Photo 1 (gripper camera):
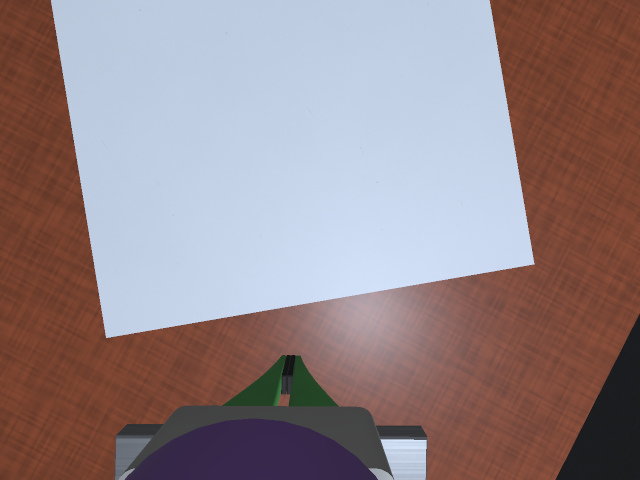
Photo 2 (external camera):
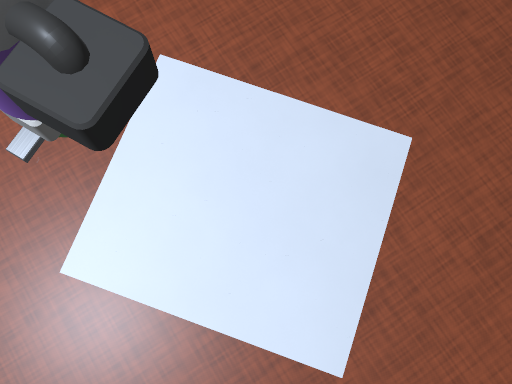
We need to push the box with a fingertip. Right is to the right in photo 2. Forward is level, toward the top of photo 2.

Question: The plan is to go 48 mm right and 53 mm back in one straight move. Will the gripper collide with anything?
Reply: Yes.
